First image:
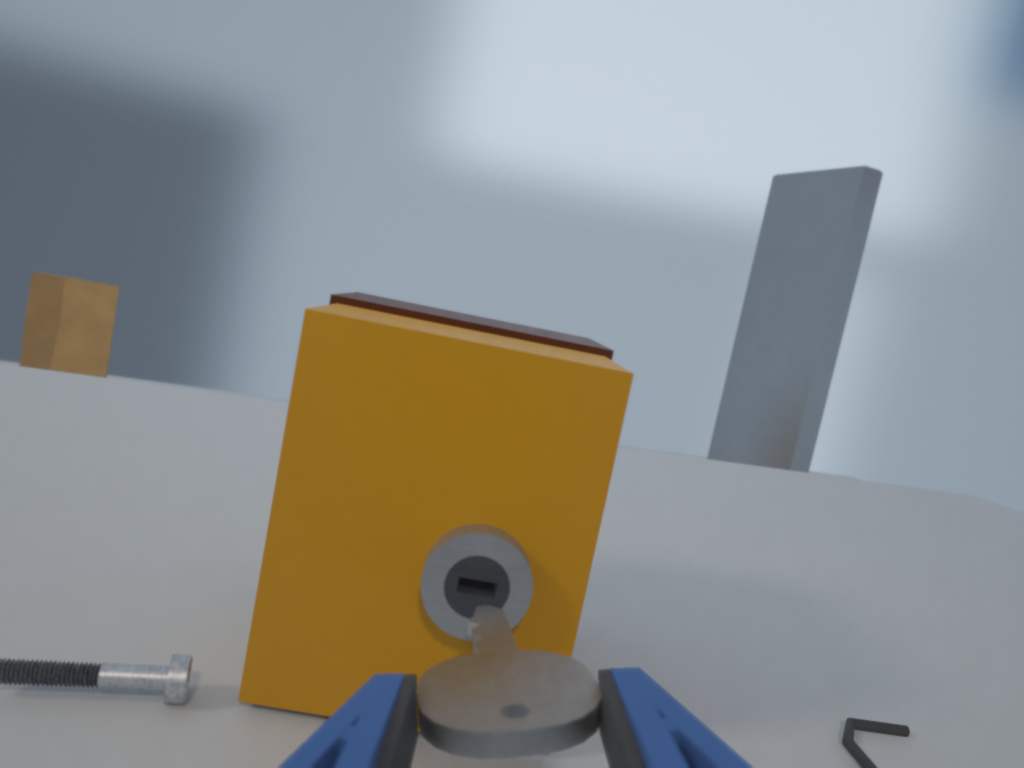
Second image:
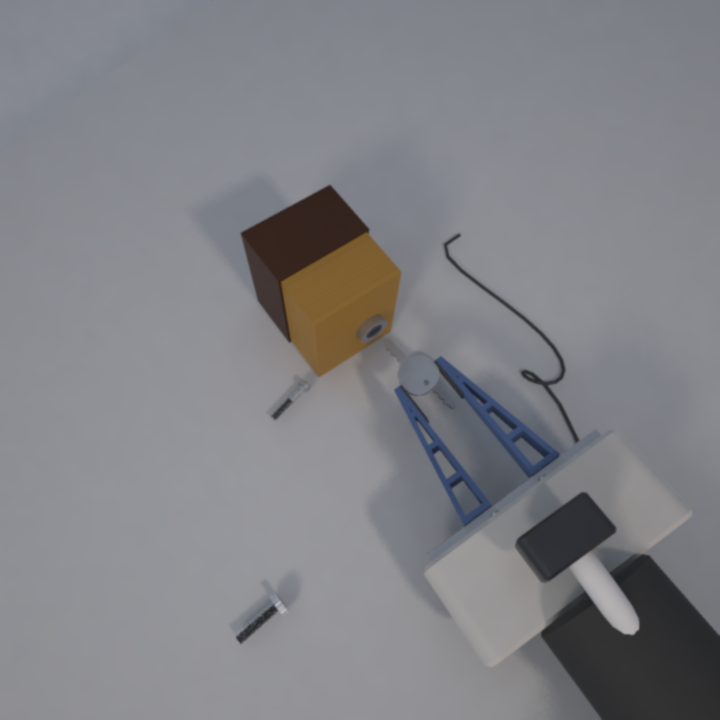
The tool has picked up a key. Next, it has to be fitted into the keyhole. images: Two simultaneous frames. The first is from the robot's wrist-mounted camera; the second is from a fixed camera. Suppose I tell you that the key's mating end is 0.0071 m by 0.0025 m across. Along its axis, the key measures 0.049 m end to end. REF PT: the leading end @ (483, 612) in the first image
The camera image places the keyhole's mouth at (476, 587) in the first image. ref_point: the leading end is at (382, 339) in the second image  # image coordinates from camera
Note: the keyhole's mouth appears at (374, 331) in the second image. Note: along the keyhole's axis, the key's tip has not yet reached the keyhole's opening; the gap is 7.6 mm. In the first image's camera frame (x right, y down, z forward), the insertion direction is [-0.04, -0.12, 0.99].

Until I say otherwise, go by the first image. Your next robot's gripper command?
Swing the key's tail end 5 degrees to the left and 3 degrees away from the viewer, pivoting on its leading end. Twist it 13 degrees clockwise, as seen from its tail end. Move the key 1 mm to the left and 2 mm toward the viewer. Then slide it straight in.
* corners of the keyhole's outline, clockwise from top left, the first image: (459, 576), (497, 583), (494, 598), (456, 591)
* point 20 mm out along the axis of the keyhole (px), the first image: (477, 630)
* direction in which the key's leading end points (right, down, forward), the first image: [-0.13, -0.07, 0.99]
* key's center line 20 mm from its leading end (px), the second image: (402, 359)
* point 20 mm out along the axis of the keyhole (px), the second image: (391, 353)
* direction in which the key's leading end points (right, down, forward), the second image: [-0.65, -0.67, 0.36]
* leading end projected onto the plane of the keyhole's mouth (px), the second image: (375, 331)
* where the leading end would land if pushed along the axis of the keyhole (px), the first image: (482, 596)
